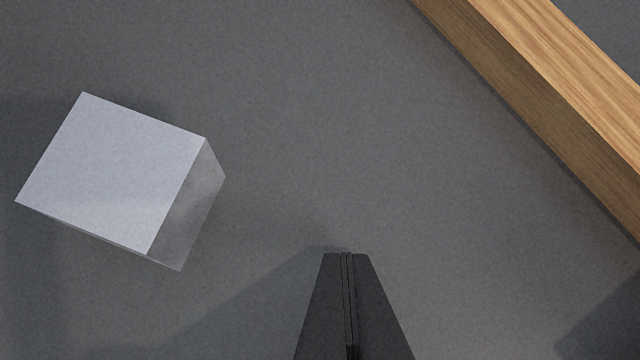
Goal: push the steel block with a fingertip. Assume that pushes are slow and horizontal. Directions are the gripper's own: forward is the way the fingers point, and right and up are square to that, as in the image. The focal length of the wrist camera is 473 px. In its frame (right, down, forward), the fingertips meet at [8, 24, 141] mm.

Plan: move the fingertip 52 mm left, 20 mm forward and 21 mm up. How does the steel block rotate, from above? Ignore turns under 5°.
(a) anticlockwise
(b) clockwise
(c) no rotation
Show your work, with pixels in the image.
The push goes from [345, 260] to [184, 163].
In the image, it goes mostly left.
The center of mass is at [134, 187]. Projected to the push's height, it's at [144, 195].
The push's line passes above the center of mass.
Pushing left, above the center of mass, turns it counterclockwise.
Answer: a
